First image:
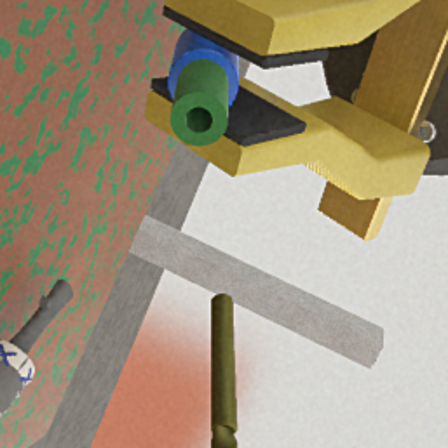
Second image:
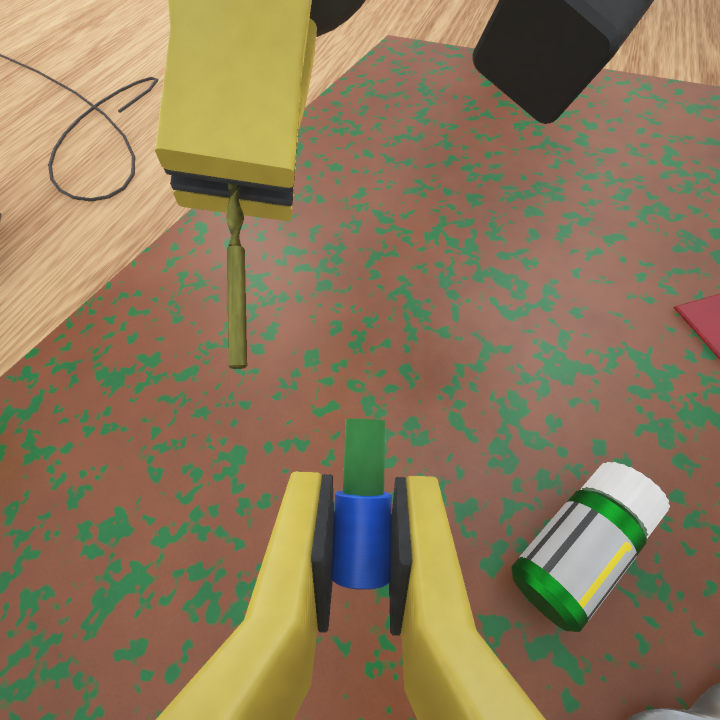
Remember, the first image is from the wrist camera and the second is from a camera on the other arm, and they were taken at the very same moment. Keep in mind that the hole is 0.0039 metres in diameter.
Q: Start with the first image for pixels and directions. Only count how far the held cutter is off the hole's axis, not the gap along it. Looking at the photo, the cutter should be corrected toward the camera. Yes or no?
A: Yes
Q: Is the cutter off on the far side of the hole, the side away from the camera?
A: Yes
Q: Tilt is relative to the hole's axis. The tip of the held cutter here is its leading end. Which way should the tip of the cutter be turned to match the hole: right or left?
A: Right
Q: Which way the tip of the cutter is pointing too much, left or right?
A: It points too much to the left.
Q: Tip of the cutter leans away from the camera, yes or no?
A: No
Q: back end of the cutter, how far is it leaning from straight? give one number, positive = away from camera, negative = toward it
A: +6°
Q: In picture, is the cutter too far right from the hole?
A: Yes
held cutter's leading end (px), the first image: [221, 300]
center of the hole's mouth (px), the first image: [198, 120]
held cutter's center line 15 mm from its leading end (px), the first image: [223, 377]
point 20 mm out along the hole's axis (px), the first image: [190, 188]
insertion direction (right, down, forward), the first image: [0.04, -0.56, 0.83]
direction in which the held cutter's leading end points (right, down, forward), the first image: [0.01, -0.64, 0.76]
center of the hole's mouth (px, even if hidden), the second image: [365, 419]
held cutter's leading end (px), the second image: [238, 367]
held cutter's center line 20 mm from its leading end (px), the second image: [236, 265]
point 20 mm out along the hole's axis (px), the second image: [368, 324]
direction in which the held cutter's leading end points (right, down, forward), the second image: [0.06, 0.99, -0.15]
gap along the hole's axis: 8 mm
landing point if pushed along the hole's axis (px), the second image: [233, 413]
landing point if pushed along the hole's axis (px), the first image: [222, 268]
